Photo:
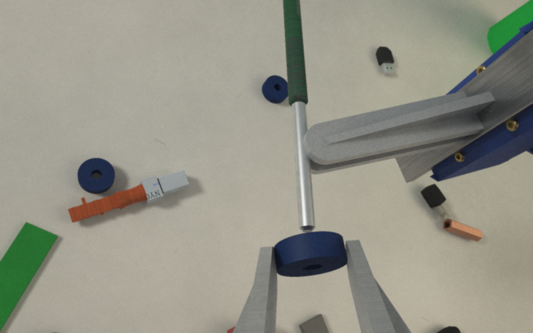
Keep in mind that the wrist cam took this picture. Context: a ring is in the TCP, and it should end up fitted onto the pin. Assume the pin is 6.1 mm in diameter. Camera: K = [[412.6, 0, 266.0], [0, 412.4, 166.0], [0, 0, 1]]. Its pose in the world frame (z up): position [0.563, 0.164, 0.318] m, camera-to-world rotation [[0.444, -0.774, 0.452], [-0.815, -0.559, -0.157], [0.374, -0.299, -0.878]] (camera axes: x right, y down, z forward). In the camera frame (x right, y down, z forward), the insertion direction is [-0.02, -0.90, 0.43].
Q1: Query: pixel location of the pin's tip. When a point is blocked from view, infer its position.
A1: (307, 231)
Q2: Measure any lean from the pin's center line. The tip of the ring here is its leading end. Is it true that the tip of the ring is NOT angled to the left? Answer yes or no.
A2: no
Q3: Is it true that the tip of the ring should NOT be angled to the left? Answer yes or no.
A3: yes
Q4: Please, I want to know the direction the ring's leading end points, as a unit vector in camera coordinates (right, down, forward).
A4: [-0.12, -0.87, 0.47]
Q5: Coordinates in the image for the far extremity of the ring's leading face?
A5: (308, 252)
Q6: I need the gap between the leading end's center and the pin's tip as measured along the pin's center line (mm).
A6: 5
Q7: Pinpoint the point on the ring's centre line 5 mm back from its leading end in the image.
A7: (310, 256)
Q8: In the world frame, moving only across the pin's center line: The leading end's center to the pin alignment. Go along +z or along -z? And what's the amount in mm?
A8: 1 mm -z
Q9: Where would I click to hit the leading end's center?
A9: (308, 243)
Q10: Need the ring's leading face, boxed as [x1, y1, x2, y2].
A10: [273, 230, 342, 254]
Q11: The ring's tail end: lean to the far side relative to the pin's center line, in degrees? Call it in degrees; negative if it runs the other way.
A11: -2
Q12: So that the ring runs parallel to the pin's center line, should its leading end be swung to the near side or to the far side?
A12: Near side
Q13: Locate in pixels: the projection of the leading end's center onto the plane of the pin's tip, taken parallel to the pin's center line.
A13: (307, 230)
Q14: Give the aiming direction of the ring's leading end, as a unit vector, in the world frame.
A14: [0.83, 0.51, -0.20]
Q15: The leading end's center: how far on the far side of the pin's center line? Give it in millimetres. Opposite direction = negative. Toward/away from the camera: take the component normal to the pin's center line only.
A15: -1
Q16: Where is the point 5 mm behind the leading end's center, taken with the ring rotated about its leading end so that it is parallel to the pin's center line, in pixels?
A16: (309, 257)
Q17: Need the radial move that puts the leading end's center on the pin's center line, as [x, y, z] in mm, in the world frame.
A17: [0.2, -0.6, -1.1]
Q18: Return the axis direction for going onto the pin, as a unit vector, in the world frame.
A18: [0.88, 0.46, -0.12]
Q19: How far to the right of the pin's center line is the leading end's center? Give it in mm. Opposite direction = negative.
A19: 0
